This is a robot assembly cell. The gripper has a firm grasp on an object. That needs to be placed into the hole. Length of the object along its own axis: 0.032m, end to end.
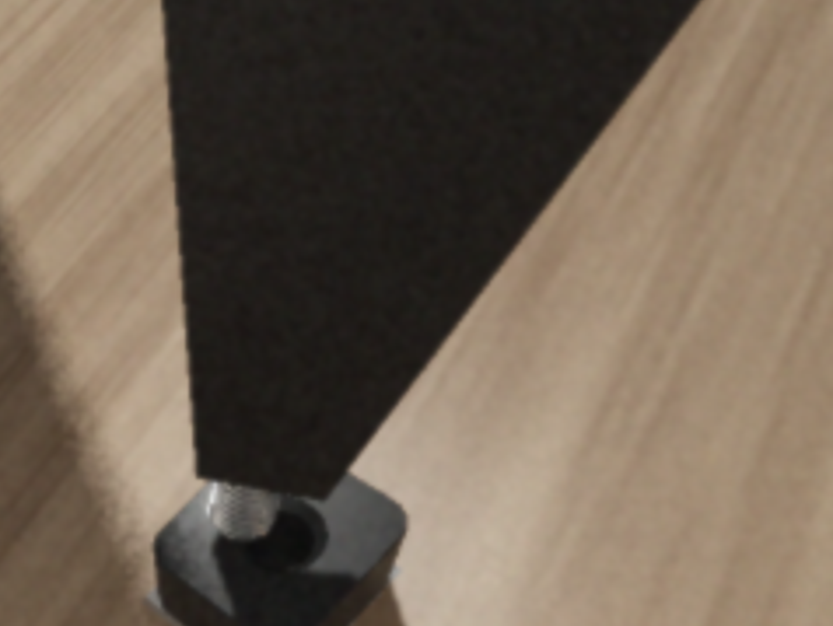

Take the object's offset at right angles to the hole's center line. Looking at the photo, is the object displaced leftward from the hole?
Yes
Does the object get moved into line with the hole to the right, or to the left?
right
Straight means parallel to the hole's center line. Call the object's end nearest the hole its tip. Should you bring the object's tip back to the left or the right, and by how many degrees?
The right, 7°
